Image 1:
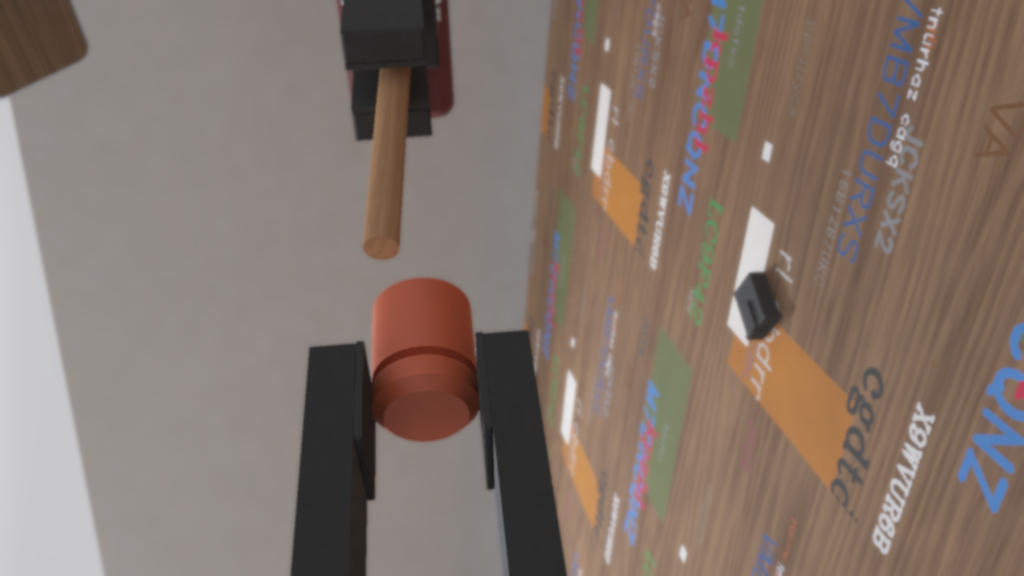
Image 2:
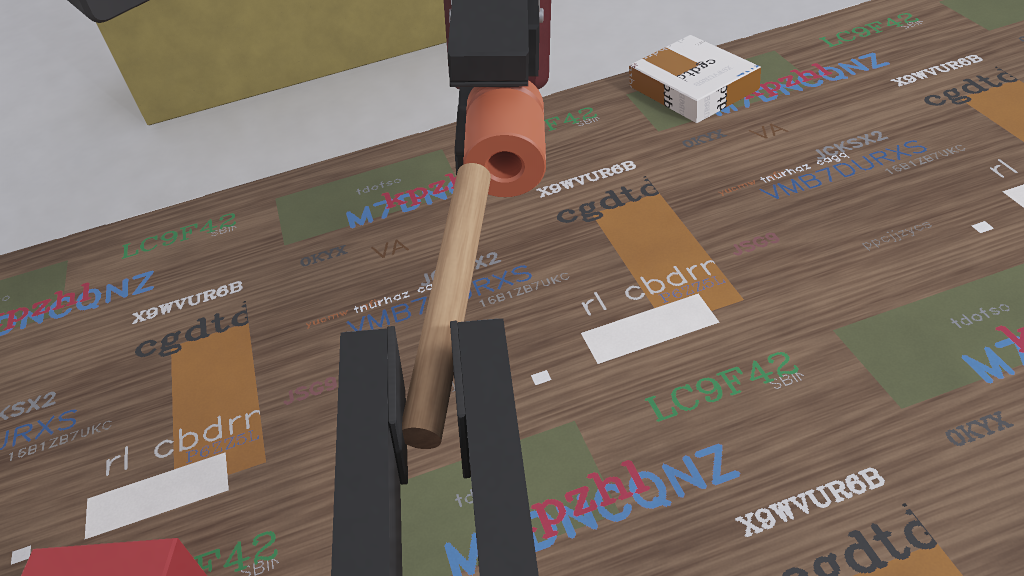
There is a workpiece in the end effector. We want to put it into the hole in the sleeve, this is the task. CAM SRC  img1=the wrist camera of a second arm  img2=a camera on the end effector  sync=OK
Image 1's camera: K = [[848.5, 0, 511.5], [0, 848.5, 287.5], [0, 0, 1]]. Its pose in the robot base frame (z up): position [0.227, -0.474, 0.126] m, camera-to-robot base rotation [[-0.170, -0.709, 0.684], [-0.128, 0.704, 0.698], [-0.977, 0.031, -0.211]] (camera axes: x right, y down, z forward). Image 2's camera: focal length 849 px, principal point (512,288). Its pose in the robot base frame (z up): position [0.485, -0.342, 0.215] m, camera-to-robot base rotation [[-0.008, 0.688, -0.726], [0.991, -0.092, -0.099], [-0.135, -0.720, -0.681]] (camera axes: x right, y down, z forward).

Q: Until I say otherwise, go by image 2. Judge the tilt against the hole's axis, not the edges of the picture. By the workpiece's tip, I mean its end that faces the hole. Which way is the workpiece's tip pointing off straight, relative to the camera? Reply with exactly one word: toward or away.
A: toward

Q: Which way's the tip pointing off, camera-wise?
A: Toward the camera.

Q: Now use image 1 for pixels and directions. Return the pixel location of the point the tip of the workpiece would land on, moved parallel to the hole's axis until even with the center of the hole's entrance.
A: (381,290)

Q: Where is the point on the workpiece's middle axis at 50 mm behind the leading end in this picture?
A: (394,78)

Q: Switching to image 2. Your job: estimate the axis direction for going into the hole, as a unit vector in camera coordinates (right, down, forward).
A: [0.00, -0.73, 0.68]

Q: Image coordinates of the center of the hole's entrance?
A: (504,167)

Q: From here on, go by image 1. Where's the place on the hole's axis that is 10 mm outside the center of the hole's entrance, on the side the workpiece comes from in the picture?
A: (420,272)

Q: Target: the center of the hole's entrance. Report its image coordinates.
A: (422,310)

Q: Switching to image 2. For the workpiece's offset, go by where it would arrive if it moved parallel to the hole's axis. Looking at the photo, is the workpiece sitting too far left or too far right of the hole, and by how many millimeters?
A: Too far left, 6.3 mm

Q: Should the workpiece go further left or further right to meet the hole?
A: right

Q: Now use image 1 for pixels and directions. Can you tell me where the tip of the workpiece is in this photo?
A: (381,248)

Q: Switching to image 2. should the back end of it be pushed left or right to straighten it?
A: right

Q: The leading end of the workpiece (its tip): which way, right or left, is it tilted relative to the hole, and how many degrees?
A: Right, 6°

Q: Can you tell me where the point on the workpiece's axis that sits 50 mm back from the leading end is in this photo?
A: (430,386)

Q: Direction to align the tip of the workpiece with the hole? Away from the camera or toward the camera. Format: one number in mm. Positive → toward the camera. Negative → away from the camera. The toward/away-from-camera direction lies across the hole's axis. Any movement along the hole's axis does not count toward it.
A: -6.6

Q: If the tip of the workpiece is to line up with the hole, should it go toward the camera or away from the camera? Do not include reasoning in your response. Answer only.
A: Away

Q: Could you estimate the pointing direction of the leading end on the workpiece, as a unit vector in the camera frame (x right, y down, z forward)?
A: [0.11, -0.78, 0.62]

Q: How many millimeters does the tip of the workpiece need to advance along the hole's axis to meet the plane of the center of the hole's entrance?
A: 11.1 mm

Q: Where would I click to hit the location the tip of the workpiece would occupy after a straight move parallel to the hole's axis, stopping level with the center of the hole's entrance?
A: (475,141)

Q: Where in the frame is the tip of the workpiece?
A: (474,175)

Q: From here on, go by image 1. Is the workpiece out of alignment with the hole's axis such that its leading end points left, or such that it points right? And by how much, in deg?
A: Left, 3°

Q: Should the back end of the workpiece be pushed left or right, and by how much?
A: Left, 3°
